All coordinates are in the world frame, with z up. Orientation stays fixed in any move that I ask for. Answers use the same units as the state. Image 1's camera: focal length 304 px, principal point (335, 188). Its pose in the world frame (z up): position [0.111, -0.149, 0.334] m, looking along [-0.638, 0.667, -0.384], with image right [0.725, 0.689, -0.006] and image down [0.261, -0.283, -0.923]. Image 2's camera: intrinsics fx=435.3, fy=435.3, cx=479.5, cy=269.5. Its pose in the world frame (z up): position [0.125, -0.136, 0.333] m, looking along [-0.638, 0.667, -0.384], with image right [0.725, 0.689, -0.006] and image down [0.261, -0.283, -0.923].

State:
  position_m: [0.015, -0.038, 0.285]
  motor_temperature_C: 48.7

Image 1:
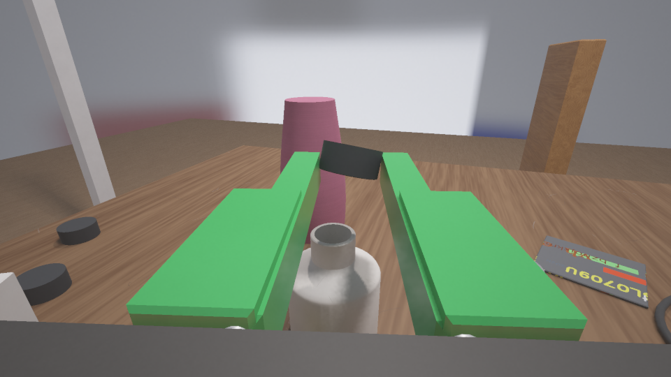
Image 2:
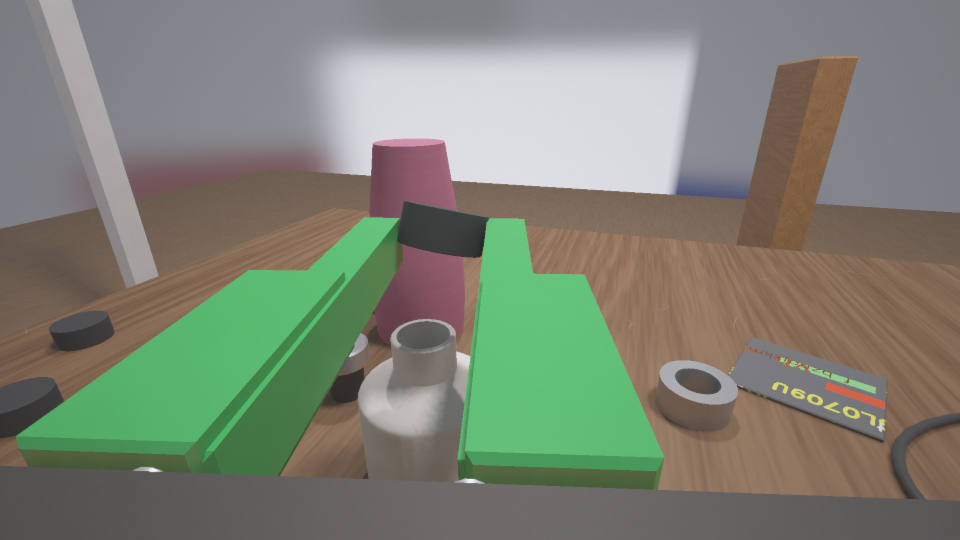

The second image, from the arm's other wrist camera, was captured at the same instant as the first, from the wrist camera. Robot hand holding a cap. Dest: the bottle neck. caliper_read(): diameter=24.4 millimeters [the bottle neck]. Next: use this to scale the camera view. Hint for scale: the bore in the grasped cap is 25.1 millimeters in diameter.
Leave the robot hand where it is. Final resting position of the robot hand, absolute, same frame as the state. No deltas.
[0.015, -0.038, 0.285]
